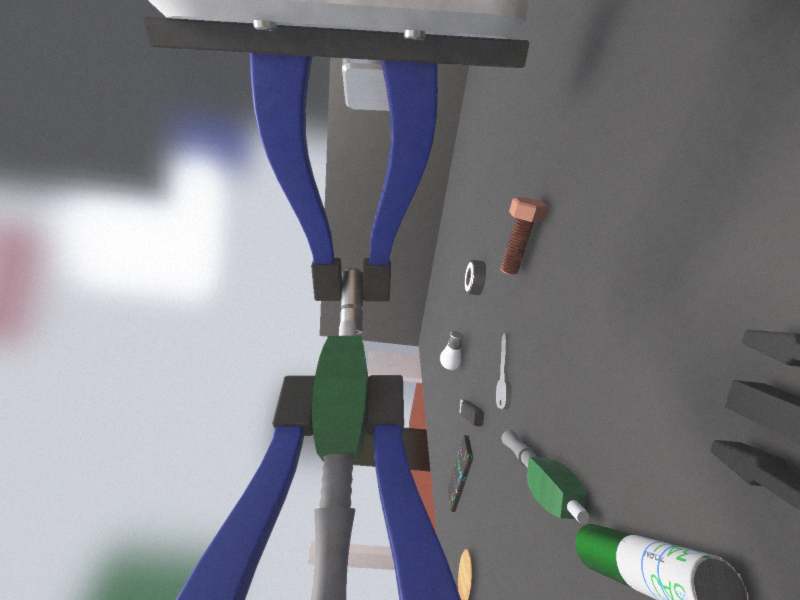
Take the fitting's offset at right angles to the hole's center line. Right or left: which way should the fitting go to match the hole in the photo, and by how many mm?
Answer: Right, 1 mm
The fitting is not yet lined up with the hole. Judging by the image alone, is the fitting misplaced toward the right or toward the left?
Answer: Toward the left
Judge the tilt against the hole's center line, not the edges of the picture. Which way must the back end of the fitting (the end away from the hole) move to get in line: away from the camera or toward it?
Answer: Away from the camera
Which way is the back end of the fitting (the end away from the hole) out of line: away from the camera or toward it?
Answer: Toward it
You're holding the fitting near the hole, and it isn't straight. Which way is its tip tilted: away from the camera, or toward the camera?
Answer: away
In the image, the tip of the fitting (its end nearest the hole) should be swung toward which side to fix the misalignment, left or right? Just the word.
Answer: left
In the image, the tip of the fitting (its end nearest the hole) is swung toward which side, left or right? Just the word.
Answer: right
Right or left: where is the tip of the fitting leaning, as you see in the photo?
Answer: right
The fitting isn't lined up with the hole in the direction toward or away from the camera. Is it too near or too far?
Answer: Too near
